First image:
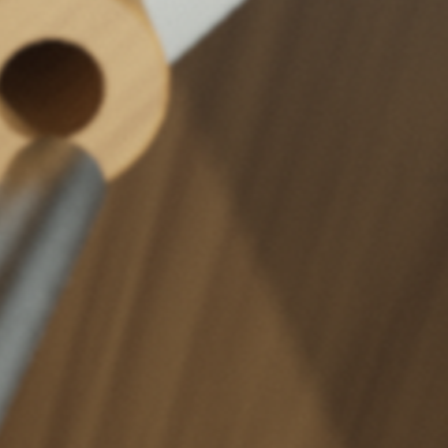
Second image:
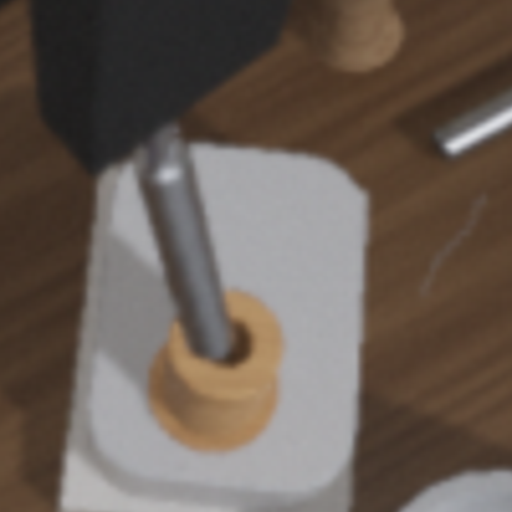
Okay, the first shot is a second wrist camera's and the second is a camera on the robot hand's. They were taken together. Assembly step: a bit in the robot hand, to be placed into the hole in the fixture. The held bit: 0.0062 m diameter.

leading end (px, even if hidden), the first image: (57, 180)
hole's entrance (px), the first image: (49, 90)
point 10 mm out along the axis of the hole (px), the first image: (69, 153)
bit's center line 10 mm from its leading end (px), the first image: (23, 248)
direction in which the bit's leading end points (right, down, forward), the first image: [0.30, -0.36, 0.88]
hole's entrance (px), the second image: (226, 342)
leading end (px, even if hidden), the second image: (210, 341)
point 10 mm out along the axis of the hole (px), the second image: (233, 318)
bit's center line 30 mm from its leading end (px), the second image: (172, 198)
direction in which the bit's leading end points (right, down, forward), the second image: [0.20, 0.55, 0.81]
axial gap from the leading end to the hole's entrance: 7 mm
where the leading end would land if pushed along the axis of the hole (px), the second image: (206, 356)
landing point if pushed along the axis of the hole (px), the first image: (44, 138)
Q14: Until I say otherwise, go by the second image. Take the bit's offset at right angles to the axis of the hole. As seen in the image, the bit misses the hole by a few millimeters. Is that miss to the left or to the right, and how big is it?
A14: To the left, 2 mm
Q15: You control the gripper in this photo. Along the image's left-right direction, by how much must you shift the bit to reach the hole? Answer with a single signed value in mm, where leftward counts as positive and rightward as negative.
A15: -2 mm
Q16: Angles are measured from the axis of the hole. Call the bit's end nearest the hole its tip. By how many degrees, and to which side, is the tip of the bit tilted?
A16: 15° to the right
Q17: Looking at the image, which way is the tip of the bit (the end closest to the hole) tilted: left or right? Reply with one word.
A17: right
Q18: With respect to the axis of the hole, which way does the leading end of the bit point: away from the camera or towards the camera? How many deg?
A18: towards, 11°
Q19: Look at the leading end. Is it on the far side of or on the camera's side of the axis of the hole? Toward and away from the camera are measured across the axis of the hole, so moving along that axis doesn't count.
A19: camera's side
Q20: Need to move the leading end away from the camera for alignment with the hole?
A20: yes
